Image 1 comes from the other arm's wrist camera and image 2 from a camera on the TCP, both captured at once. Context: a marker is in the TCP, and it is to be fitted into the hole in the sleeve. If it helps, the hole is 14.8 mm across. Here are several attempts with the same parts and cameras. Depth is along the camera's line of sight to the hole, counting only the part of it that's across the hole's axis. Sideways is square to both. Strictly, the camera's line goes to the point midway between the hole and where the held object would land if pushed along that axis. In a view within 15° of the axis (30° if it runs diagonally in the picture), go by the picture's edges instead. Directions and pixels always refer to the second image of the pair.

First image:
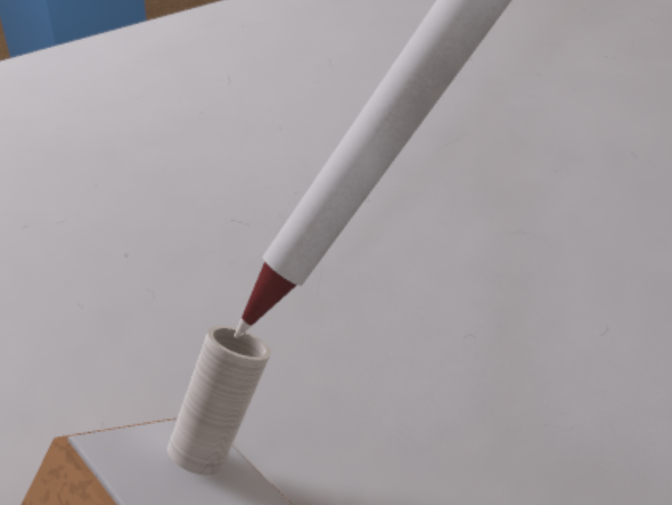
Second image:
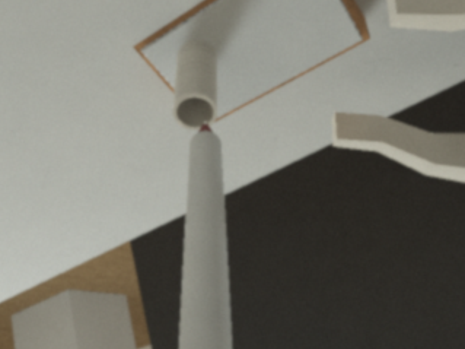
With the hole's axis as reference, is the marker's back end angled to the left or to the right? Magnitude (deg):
0 degrees
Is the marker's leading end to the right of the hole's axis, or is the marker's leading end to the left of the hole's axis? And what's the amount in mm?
right, 4.2 mm
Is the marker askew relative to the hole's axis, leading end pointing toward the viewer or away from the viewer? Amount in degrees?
away, 14 degrees
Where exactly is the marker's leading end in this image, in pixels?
(205, 122)
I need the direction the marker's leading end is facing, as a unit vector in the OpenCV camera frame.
[0.00, -0.55, 0.84]
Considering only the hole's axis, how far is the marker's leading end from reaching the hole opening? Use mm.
2.9 mm

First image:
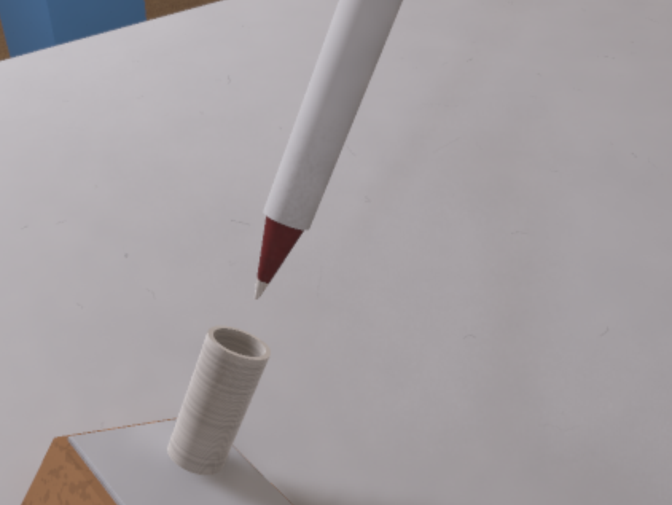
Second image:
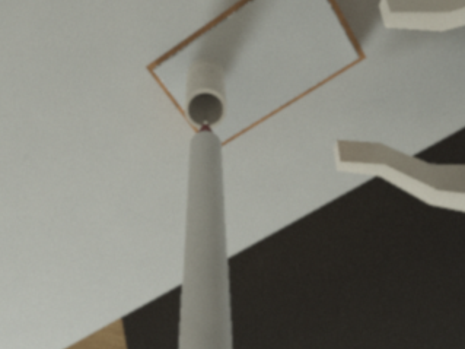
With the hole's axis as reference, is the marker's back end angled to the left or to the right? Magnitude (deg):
0 degrees
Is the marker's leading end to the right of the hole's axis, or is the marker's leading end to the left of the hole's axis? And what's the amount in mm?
0.0 mm
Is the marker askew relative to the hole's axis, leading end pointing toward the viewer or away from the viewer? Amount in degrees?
0 degrees
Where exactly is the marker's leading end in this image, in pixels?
(205, 122)
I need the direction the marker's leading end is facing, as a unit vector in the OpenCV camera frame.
[0.00, -0.55, 0.84]
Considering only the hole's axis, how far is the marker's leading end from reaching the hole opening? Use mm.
12.5 mm

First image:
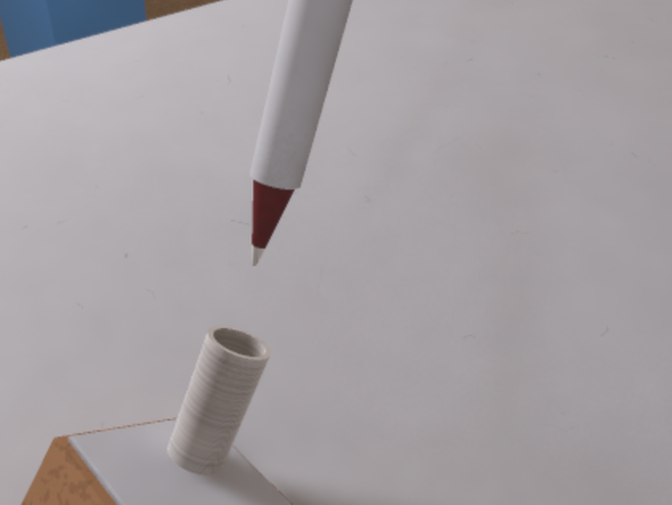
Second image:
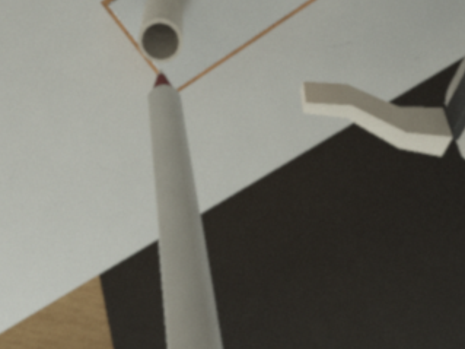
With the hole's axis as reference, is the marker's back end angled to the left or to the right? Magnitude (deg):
right, 6 degrees
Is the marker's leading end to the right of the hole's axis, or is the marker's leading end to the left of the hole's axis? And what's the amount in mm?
right, 1.1 mm
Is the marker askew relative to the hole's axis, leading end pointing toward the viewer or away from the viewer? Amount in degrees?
toward, 7 degrees
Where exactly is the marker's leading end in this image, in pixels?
(160, 70)
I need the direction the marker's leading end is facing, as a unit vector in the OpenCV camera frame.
[-0.12, -0.68, 0.73]
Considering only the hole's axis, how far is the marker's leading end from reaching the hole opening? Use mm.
20.6 mm

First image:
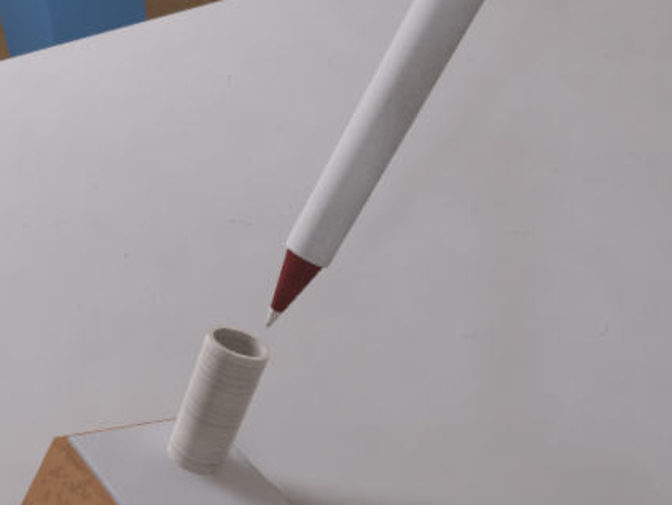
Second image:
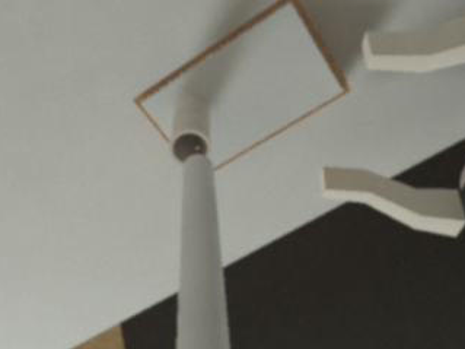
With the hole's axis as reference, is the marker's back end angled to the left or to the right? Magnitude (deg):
right, 1 degree
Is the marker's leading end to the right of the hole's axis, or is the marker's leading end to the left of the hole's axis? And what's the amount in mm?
right, 3.1 mm
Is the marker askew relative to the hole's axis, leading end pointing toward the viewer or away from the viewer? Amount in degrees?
away, 7 degrees
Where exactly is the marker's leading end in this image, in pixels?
(197, 148)
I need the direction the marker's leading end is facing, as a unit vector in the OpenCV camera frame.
[-0.02, -0.47, 0.88]
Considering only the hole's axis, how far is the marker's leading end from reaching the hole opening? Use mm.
7.5 mm

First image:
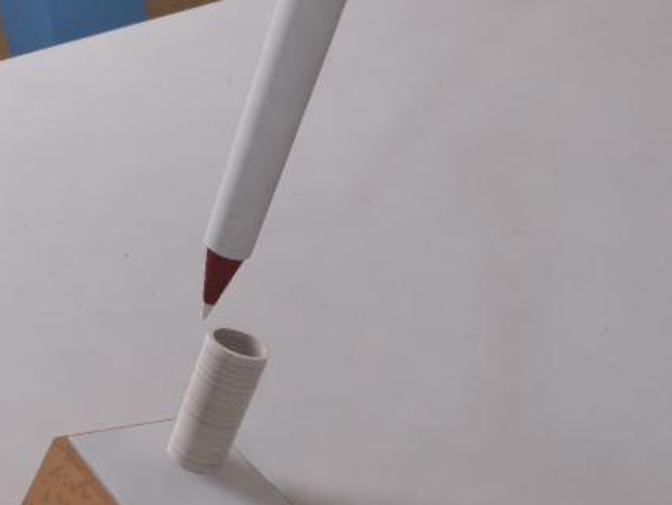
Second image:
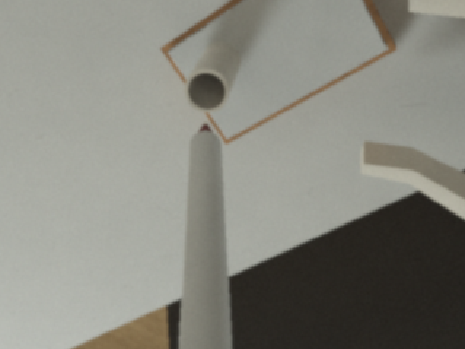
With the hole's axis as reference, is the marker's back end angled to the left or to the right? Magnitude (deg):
right, 9 degrees
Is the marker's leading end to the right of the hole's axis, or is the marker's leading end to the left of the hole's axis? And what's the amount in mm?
right, 4.6 mm
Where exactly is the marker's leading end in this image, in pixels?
(205, 122)
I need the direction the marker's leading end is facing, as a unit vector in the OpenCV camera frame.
[0.00, -0.55, 0.84]
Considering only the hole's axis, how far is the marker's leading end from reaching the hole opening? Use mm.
4.0 mm
